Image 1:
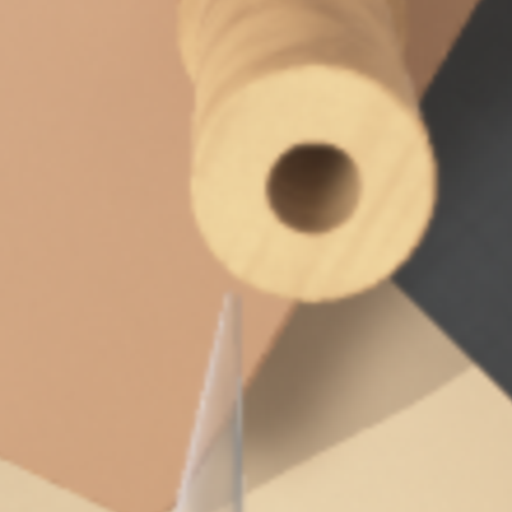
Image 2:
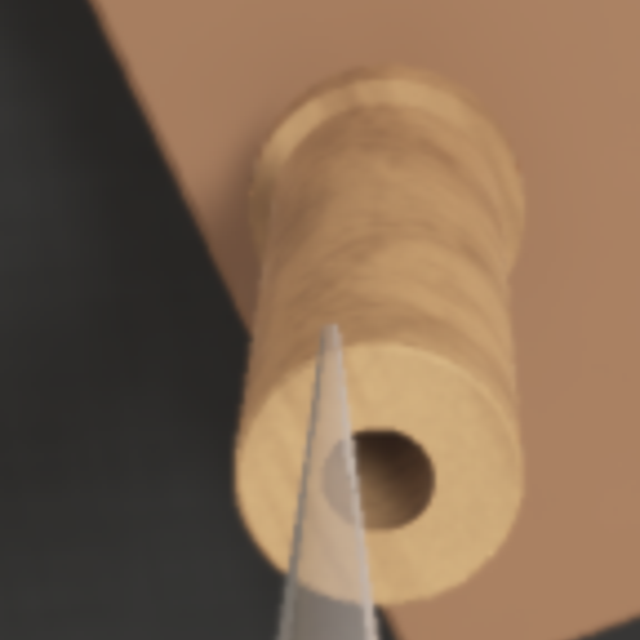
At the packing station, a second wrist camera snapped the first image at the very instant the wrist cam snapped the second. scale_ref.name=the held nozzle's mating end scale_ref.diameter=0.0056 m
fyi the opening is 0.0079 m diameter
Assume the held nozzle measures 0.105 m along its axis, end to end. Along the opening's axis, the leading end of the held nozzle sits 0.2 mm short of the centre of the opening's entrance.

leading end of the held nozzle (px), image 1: x=232, y=298

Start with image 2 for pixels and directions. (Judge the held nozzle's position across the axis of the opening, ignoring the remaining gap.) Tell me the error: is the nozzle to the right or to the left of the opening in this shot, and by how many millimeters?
To the left, 3.8 millimeters

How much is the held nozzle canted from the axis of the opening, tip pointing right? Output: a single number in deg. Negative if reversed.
-1.4

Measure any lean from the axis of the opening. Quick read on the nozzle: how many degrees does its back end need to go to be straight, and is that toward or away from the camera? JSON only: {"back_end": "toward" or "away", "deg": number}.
{"back_end": "away", "deg": 2.0}

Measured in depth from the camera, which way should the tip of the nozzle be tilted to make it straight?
Toward the camera
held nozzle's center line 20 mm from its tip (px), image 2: x=329, y=445
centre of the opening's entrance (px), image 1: x=313, y=188
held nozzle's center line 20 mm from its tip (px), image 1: x=222, y=392
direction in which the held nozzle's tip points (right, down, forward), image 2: [-0.03, -0.44, 0.90]
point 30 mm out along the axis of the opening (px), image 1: x=331, y=323
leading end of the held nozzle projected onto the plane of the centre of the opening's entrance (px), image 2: x=330, y=330
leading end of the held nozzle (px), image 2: x=330, y=331
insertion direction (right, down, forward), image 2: [0.00, -0.47, 0.88]
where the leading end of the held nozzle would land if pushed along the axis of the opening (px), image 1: x=232, y=297
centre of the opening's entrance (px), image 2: x=378, y=480

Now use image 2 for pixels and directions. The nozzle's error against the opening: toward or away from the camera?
Toward

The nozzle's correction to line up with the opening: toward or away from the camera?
Away

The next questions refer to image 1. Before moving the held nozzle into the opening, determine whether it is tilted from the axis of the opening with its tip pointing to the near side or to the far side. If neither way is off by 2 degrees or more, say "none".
none

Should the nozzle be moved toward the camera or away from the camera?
toward the camera

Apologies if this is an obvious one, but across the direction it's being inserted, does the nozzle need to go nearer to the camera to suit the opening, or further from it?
nearer
